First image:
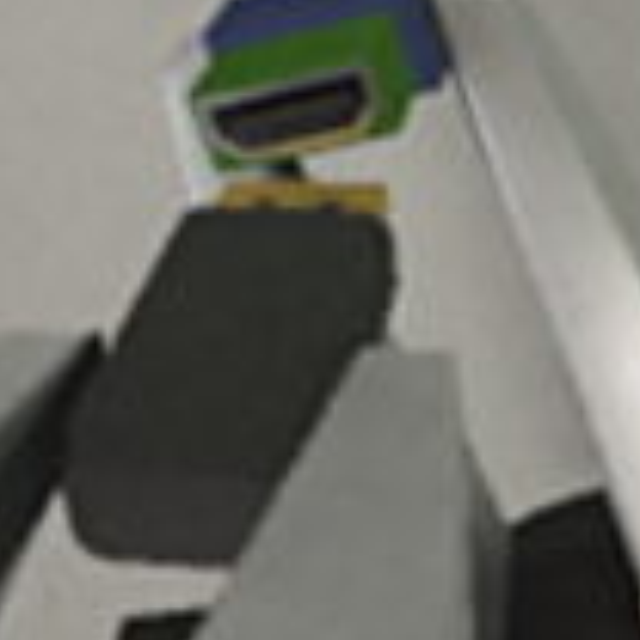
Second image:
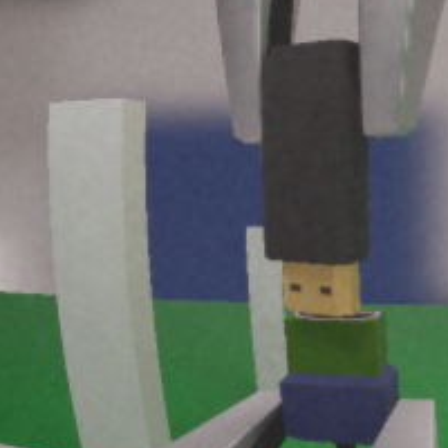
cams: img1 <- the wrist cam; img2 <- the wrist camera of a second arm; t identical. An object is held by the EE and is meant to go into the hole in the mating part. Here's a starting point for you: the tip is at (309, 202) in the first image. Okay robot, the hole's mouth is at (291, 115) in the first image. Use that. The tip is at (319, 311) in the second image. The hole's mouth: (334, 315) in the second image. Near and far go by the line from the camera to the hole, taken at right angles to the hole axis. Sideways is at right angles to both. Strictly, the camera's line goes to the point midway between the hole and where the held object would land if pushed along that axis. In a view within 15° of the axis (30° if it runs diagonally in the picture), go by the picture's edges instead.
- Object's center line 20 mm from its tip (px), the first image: (258, 324)
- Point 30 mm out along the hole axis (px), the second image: (329, 148)
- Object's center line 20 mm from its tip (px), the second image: (314, 193)
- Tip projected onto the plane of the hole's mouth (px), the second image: (320, 325)
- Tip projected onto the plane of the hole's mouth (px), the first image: (315, 189)
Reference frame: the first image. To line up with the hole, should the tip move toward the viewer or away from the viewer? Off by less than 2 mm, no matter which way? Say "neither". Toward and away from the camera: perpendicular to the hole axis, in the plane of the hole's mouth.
Toward
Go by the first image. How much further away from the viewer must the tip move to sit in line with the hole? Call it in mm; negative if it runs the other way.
-5.6
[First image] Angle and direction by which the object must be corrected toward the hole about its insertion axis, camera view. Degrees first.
15° counterclockwise
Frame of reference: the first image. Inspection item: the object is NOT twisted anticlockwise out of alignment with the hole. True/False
True
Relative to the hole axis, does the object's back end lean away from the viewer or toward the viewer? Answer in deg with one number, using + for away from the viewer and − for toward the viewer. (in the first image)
0
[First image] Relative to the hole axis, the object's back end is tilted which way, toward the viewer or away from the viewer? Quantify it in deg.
0 degrees
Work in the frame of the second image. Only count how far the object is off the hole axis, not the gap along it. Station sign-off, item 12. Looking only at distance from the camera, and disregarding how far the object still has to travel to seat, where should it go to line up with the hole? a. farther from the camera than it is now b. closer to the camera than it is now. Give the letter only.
a
